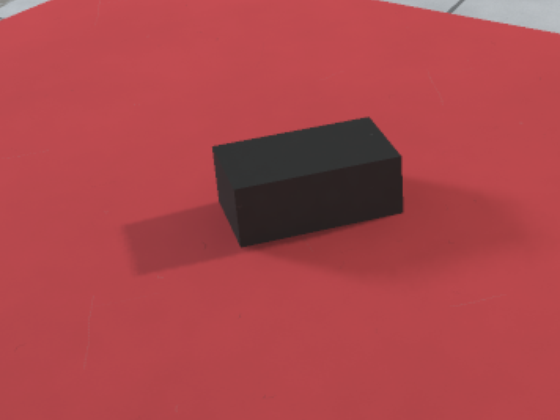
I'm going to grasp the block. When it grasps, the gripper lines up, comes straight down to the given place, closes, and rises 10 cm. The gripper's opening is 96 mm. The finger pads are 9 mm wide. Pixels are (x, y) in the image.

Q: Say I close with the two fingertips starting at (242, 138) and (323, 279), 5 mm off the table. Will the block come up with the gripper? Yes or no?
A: Yes
